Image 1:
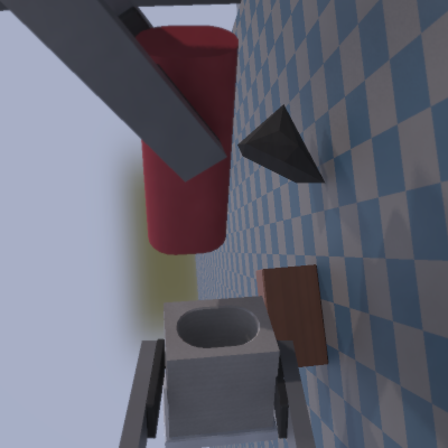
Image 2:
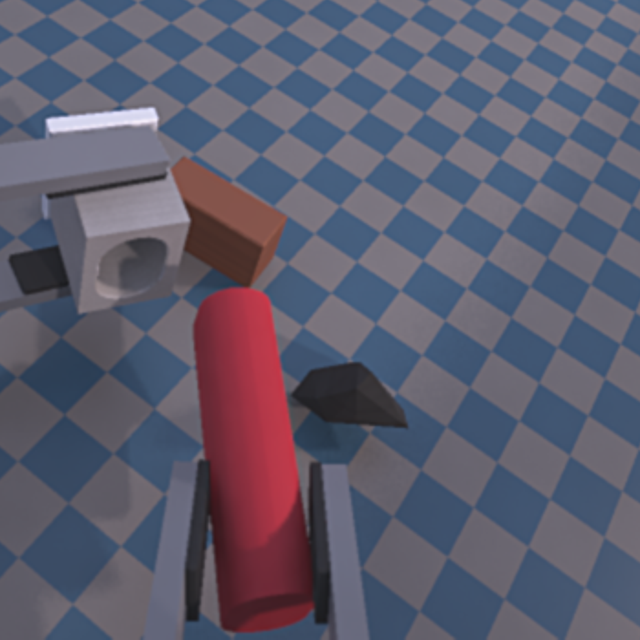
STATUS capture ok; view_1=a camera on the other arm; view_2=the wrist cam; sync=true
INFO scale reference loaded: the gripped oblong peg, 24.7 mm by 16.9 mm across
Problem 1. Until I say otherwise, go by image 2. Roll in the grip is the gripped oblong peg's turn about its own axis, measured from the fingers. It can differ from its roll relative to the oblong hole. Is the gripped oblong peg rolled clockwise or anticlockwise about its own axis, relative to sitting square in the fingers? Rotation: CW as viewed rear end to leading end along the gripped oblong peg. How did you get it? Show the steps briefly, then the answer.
Across its leading end, its midline runs from (195, 316) to (265, 317)
Square in the fingers, that would run from (195, 321) to (266, 313)
So it's rolled about 13° clockwise
Final answer: clockwise
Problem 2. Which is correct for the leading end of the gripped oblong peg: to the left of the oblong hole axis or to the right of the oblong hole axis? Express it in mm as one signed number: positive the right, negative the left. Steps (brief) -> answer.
Leading end at (230, 317), oblong hole at (132, 269)
Gap along the axis ≈ 23.3 mm
Pushed straight in, it lands at (200, 239)
Its miss has a component of 74.2 px to the right
Scale that way ≈ 4.03 px/mm
Offset = 74.2 / 4.03 = 18.4 mm
Final answer: 18.4
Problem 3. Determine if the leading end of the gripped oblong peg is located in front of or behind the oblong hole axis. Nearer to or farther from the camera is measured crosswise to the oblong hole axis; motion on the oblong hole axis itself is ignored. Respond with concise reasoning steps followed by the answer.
Image 2: leading end at (230, 317), oblong hole at (132, 269)
Image 1: leading end at (187, 234), oblong hole at (218, 325)
Let g be the gap along the axis, d the offset away from image 2's camera, and s the offset to the right in image 2
s ≈ 18.4 mm
In image 2 it looks 18.2 mm out along the axis: 0.85 g + 0.53 d - 0.03 s = 18.2
In image 1 it looks -10.5 mm across the axis (right is positive): 0.89 d - 0.46 s = -10.5
Solving: g = 23.5 mm, d = -2.3 mm
Final answer: in front
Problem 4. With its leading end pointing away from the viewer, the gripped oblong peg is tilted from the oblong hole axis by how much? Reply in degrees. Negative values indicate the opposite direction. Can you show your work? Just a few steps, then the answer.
If it were straight, the gripped oblong peg would be seen about 63° from end-on
It's seen about 58° from end-on
Its rear end leans 63 - 58 = 5° toward the viewer, so its leading end points away from the viewer
Final answer: 5
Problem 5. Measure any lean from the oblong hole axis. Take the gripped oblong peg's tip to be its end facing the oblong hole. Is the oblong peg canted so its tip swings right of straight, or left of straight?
Right
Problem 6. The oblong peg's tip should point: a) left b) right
a
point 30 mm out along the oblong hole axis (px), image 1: (220, 244)
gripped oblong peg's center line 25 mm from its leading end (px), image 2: (243, 415)
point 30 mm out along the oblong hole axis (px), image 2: (166, 373)
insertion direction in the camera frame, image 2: [-0.35, -0.76, 0.54]
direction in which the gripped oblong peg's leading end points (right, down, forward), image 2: [-0.13, -0.77, 0.63]
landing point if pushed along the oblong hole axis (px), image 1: (187, 293)
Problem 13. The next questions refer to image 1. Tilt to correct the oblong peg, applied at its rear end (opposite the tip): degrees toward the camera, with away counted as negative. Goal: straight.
-13°
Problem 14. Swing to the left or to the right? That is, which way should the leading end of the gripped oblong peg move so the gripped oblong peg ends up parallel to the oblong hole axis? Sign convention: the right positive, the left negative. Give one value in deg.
1
